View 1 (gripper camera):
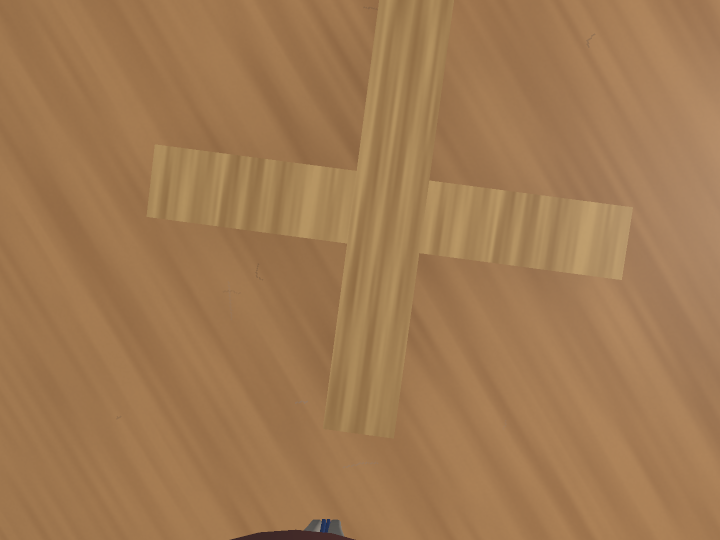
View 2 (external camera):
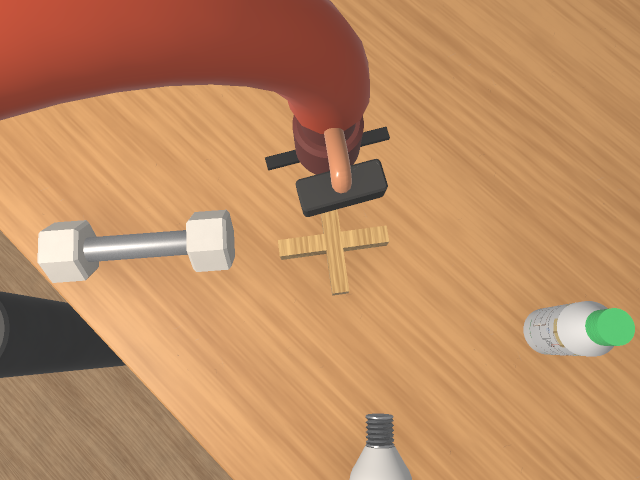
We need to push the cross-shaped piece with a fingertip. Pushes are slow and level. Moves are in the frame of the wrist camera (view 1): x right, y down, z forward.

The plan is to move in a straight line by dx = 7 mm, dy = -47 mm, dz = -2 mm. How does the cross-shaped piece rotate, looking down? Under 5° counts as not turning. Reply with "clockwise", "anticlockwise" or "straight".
straight

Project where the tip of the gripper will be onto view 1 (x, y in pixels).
[355, 334]

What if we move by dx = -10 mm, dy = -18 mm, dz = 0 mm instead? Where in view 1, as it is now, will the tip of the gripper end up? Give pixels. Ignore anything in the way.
[283, 456]
